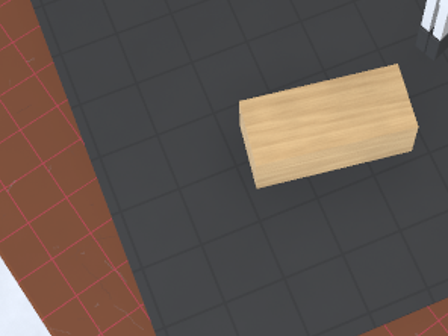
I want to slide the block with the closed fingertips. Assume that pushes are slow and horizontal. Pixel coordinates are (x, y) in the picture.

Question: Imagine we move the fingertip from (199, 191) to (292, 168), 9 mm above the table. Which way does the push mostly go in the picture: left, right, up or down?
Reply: right

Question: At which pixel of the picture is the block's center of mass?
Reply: (326, 126)

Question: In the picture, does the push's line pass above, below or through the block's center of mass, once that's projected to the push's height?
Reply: Below it

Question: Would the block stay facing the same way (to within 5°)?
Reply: No
